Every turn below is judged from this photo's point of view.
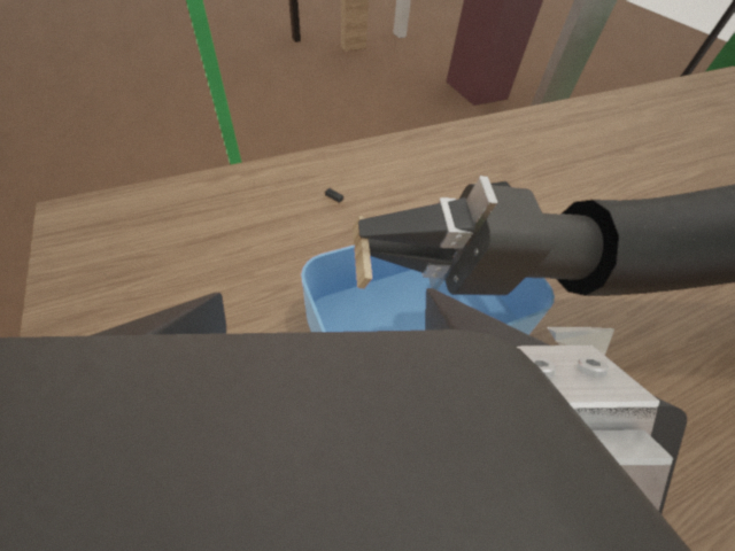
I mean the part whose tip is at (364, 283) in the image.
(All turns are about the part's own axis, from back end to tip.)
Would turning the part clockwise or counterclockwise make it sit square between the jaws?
Counterclockwise
